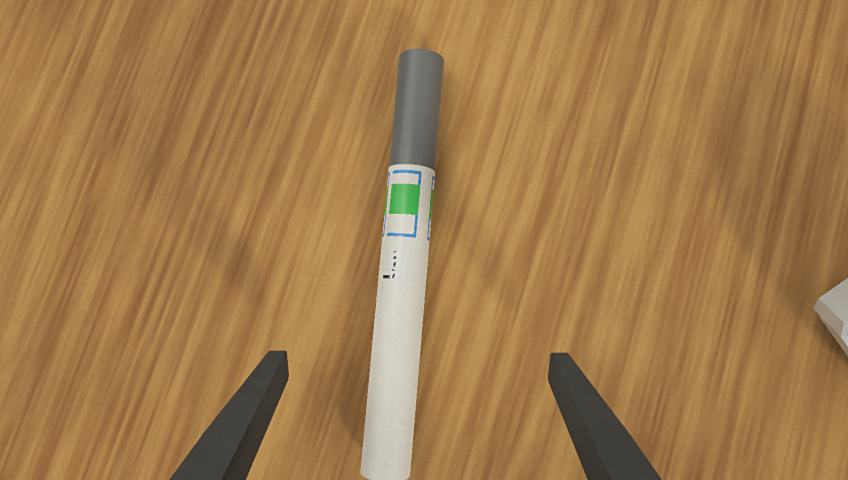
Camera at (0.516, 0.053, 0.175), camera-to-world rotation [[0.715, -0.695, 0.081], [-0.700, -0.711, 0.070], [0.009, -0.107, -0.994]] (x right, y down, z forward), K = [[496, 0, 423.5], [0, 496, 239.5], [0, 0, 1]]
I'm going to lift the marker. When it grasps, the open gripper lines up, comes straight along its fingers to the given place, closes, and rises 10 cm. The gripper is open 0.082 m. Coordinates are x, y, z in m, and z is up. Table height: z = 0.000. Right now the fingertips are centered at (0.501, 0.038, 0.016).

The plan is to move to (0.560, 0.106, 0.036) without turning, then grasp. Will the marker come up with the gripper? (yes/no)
no
